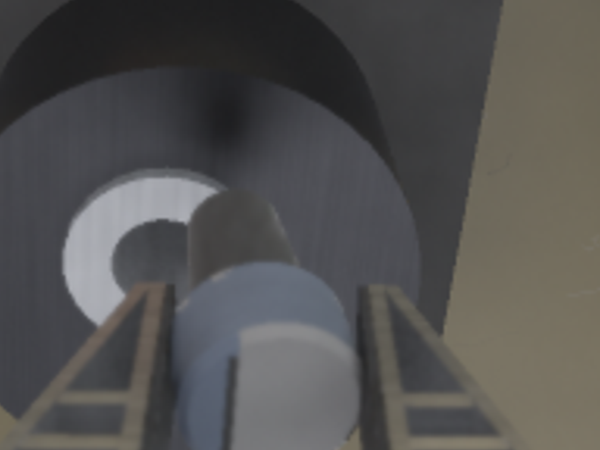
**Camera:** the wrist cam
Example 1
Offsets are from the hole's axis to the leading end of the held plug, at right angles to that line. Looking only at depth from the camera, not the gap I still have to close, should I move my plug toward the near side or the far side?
Toward the far side.

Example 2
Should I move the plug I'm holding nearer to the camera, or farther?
I should move it farther.

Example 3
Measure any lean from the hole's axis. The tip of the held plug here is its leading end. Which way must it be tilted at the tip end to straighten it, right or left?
right

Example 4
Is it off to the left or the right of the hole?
right
